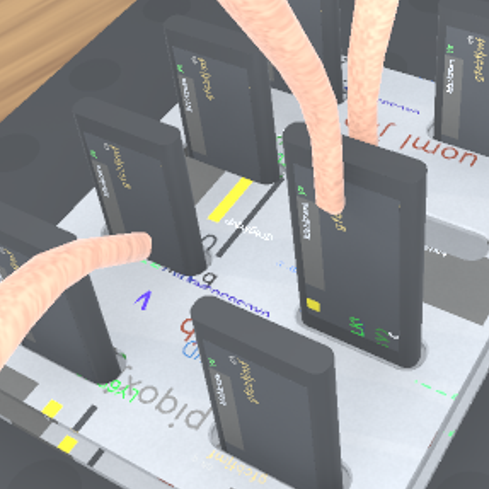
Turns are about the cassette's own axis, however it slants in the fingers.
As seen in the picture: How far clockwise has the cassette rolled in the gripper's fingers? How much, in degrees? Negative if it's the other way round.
-6

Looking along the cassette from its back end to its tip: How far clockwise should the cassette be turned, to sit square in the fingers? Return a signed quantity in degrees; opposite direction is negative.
6

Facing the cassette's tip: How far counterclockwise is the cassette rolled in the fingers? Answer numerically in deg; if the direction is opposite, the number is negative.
-6
